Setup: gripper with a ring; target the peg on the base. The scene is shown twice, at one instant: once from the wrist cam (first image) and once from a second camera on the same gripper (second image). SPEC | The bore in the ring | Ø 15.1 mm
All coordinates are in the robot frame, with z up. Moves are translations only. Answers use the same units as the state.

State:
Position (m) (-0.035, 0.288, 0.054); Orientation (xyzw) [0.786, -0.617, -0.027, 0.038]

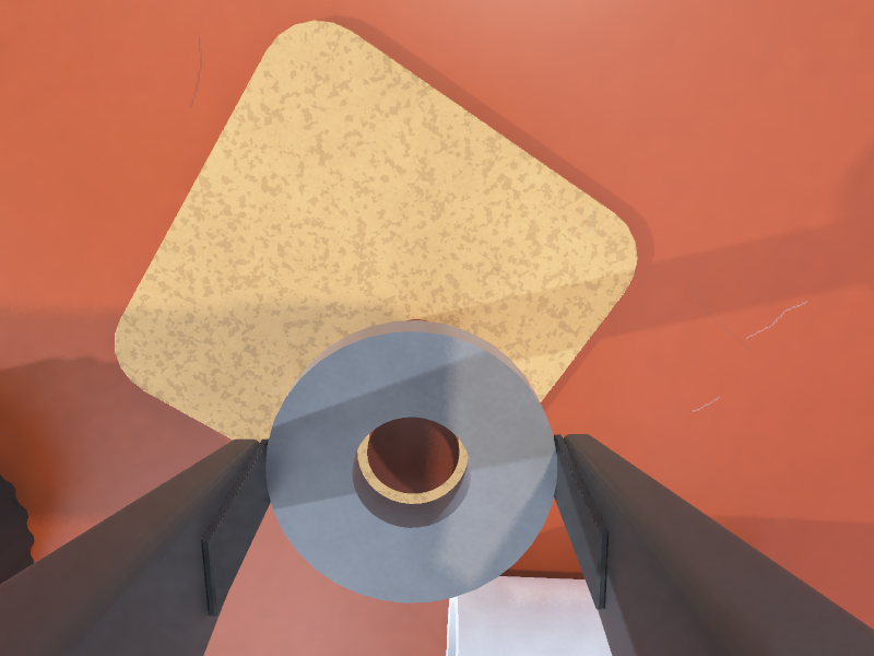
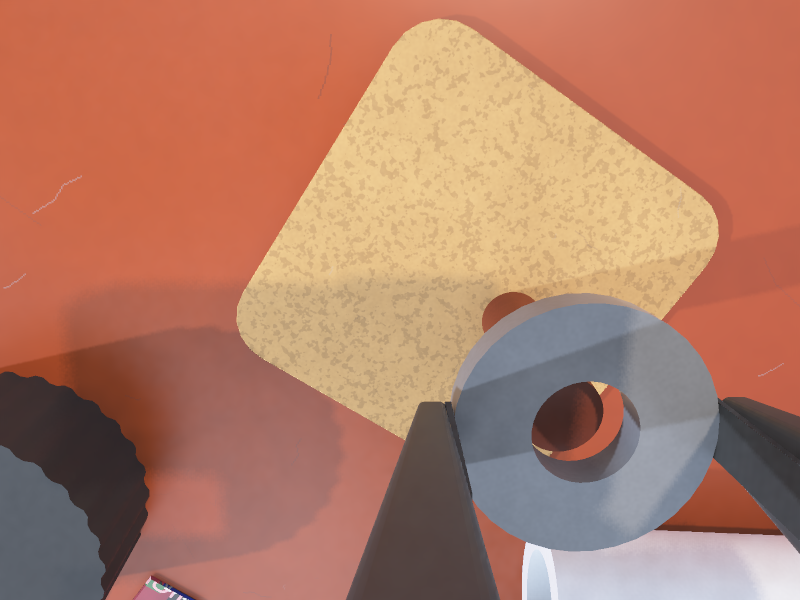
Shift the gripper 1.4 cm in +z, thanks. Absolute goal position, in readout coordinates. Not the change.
(-0.035, 0.288, 0.068)
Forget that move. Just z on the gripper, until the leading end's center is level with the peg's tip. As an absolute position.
(-0.035, 0.288, 0.048)
